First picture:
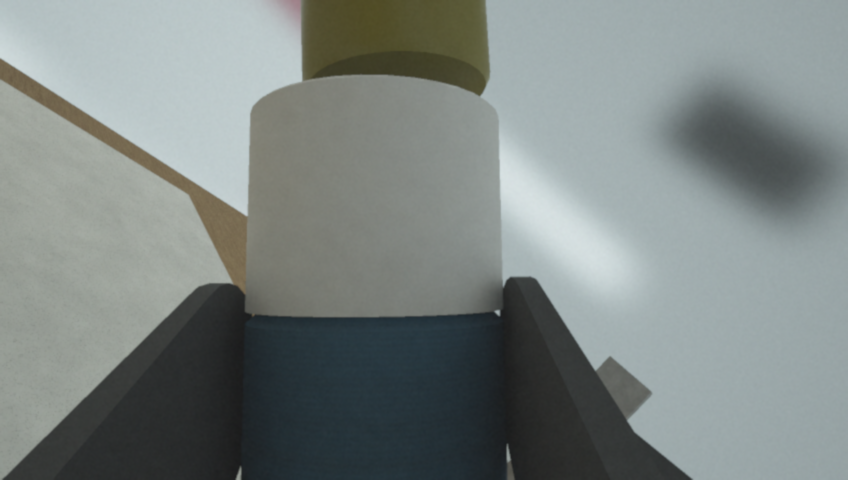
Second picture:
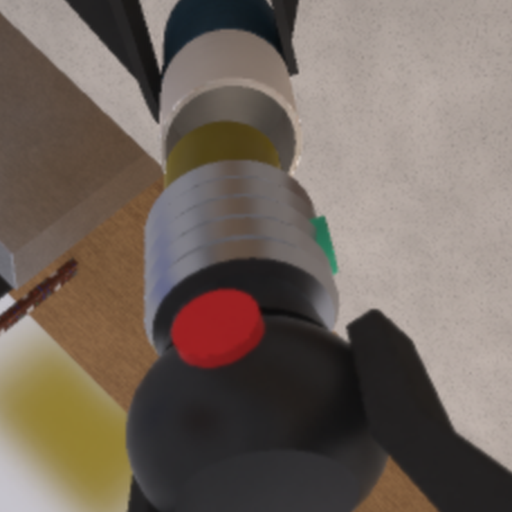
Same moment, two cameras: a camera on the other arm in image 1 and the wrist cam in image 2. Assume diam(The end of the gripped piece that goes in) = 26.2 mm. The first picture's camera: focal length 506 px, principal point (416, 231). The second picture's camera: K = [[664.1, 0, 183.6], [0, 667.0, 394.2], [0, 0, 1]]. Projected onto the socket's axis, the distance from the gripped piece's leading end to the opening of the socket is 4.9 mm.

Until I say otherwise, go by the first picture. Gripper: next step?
Shift the gripped piece 3 mm left and 2 mm toward the camera. Then slide it straight in.
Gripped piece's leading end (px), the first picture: (397, 92)
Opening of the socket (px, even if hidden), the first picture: (376, 122)
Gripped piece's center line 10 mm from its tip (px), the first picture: (394, 25)
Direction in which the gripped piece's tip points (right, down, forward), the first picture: [0.04, 0.99, -0.11]
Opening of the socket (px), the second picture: (230, 151)
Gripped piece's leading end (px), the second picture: (221, 173)
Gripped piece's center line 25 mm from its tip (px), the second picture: (231, 241)
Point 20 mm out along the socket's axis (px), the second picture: (234, 202)
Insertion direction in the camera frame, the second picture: [0.00, -0.76, 0.65]
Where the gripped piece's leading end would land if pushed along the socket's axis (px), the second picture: (221, 161)
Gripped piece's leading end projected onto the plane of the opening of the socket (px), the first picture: (397, 126)
